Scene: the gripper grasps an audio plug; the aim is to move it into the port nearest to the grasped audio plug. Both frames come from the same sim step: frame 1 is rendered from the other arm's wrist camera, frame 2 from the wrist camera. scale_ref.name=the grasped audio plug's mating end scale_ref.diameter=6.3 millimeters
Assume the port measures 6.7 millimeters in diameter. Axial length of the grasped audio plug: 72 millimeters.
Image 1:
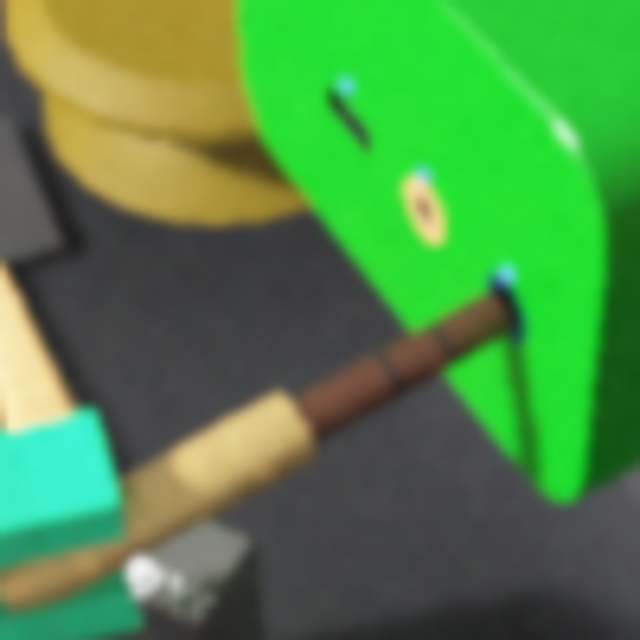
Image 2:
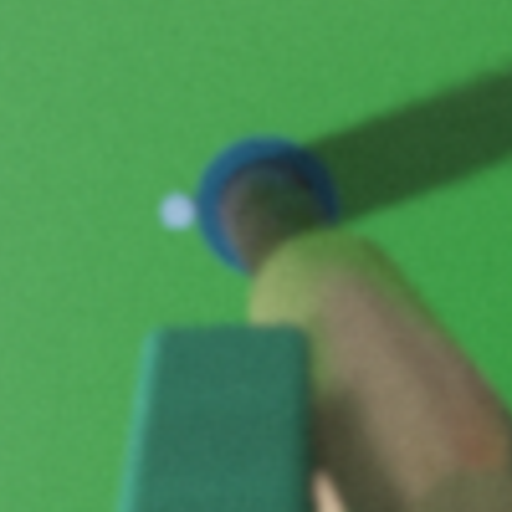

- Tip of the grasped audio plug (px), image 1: [503, 309]
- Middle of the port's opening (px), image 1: [507, 308]
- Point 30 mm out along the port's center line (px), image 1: [296, 398]
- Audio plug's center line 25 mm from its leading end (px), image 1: [332, 406]
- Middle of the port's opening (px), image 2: [267, 207]
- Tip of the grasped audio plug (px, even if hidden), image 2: [265, 208]
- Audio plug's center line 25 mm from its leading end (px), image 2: [317, 290]
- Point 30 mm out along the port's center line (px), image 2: [243, 314]
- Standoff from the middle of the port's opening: 0.5 mm
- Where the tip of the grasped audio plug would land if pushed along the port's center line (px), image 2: [265, 206]
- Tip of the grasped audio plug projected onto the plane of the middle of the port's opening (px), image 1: [507, 308]
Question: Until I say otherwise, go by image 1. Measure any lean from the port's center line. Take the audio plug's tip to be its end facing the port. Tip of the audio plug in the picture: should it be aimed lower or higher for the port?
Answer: lower
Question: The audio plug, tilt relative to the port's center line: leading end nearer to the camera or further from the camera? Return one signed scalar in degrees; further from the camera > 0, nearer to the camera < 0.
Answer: -8
